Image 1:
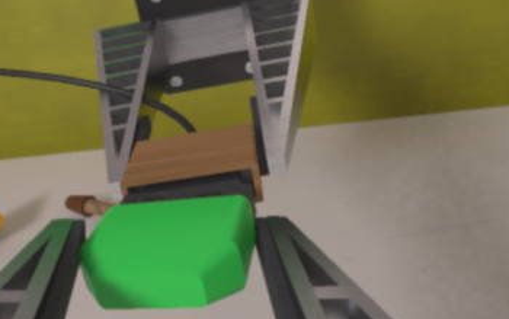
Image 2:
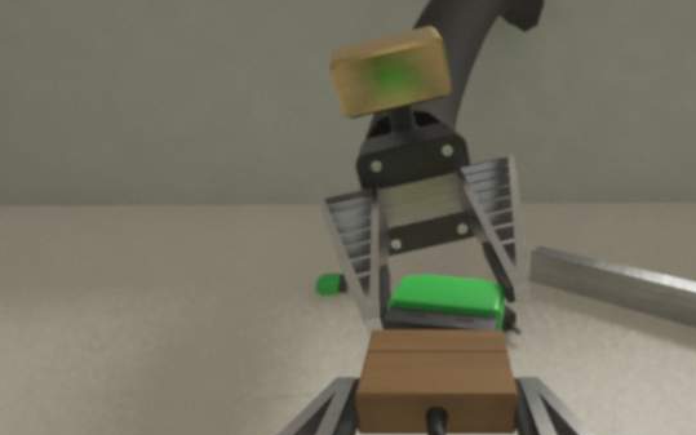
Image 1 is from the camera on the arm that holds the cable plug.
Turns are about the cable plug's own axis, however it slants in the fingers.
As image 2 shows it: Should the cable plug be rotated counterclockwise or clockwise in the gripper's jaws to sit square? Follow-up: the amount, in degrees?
counterclockwise, 13.1 deg
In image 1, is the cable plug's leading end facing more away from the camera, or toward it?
away
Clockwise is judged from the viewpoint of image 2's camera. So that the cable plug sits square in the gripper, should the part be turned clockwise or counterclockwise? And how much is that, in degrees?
counterclockwise, 13.1 deg
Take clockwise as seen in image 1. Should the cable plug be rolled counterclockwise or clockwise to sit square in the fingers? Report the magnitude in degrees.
clockwise, 13.1 deg
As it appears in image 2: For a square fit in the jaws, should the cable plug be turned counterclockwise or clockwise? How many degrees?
counterclockwise, 13.1 deg
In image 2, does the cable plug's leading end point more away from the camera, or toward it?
toward
